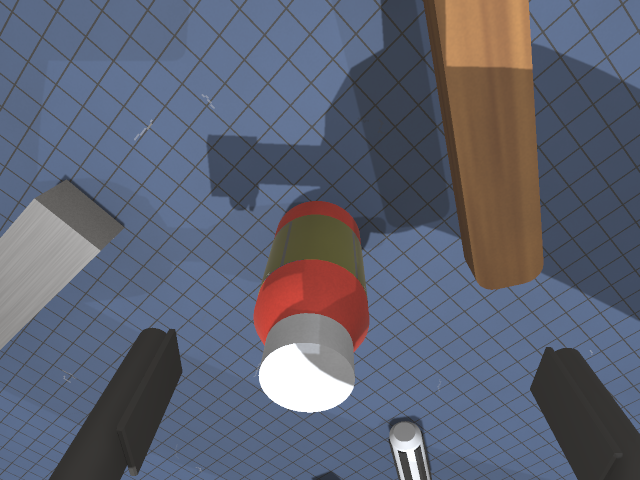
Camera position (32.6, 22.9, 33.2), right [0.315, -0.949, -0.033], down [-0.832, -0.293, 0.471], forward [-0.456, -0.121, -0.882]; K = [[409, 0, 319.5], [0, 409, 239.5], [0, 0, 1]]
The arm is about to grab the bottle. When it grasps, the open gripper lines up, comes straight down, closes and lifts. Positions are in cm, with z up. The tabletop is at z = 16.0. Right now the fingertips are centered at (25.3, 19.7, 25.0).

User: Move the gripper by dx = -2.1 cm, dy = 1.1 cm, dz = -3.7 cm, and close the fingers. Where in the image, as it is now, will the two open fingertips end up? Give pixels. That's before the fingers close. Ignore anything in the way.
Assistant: (173, 312) and (433, 325)

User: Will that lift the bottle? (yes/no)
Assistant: yes
